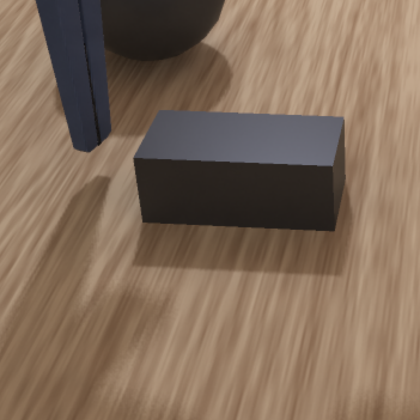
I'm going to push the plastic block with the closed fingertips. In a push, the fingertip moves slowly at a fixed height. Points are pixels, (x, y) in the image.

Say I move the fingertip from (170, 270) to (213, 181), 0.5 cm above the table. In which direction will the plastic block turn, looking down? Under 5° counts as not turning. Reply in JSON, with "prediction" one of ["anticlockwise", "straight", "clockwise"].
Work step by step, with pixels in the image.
In the image, it goes mostly up.
The center of mass is at (244, 169). Projected to the push's height, it's at (246, 185).
The push's line passes left of the center of mass.
Pushing up, left of the center of mass, turns it clockwise.
Answer: {"prediction": "clockwise"}
